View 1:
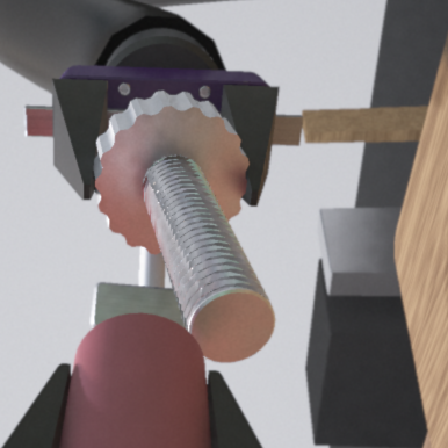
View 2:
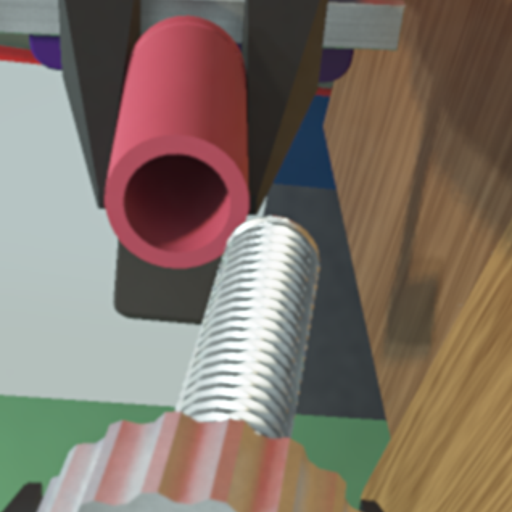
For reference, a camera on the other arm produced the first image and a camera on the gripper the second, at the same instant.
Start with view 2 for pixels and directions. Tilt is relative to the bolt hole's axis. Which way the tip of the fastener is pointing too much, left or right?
It points too much to the right.
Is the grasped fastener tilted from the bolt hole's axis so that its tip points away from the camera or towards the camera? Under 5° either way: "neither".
neither
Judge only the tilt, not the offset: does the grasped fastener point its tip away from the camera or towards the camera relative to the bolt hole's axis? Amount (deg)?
away, 1°
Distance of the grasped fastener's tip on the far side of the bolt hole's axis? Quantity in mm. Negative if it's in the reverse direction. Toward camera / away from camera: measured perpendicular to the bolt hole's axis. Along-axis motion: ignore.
9.6
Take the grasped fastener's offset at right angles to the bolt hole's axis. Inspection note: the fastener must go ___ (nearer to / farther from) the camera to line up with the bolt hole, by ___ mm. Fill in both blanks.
Nearer to, 9.6 mm
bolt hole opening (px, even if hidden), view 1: (139, 368)
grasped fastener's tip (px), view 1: (232, 328)
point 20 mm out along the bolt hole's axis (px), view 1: (141, 319)
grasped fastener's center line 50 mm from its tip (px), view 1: (191, 229)
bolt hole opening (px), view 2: (176, 204)
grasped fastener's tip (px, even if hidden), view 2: (272, 259)
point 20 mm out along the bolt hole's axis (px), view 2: (172, 257)
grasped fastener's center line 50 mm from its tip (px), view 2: (236, 410)
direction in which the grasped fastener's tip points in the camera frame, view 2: [0.18, -0.69, 0.70]
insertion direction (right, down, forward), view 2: [0.03, -0.71, 0.71]
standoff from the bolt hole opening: 4.2 mm
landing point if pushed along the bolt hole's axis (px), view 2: (271, 248)
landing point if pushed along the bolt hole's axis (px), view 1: (234, 339)
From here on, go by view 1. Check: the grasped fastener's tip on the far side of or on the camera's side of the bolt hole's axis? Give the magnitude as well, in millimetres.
camera's side, 6.5 mm
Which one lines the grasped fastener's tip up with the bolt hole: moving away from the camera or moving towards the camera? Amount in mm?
away, 6.5 mm
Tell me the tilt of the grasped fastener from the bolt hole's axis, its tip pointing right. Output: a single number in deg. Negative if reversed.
9
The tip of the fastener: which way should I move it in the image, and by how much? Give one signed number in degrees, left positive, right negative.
9°
